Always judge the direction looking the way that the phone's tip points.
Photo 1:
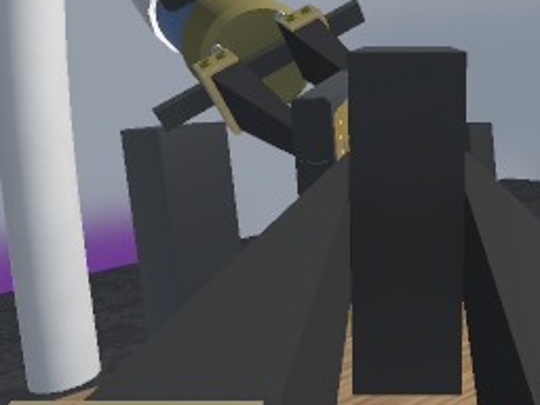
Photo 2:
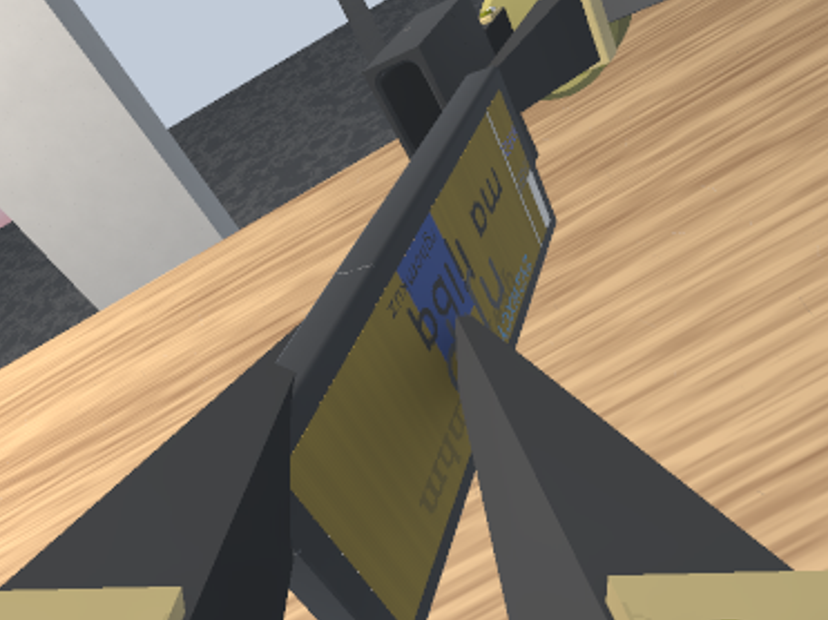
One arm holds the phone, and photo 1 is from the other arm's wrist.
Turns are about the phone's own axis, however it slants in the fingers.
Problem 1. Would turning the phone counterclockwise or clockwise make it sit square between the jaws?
Clockwise

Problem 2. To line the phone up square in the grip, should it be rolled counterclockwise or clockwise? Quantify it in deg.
27° clockwise
